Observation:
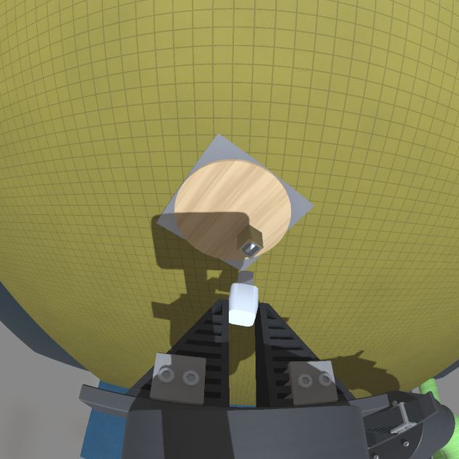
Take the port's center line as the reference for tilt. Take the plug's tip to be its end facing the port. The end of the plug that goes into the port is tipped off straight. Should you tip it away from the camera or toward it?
toward

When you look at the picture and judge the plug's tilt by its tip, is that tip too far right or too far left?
The tip is too far right.

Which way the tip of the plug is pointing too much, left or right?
It points too much to the right.

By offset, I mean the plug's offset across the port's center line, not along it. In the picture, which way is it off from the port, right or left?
left

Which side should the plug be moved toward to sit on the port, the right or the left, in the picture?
right

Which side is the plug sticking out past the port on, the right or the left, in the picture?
left

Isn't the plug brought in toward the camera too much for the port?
No

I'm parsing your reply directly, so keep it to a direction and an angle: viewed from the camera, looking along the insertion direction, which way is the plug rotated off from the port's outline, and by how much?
counterclockwise 27.4°
